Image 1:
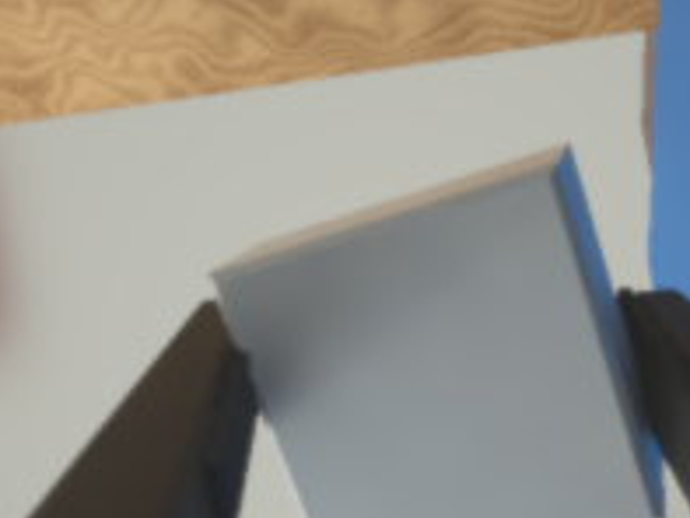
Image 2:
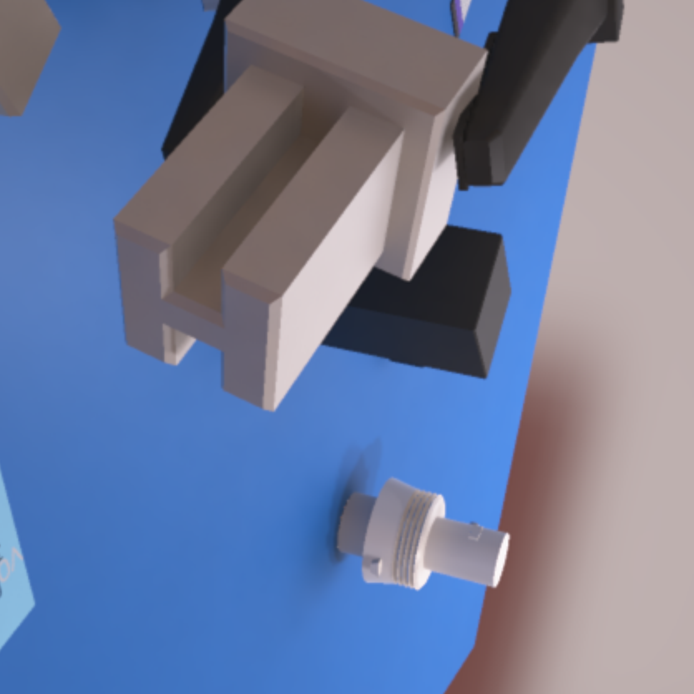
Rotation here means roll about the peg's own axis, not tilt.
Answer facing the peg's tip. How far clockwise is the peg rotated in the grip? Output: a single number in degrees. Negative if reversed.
19
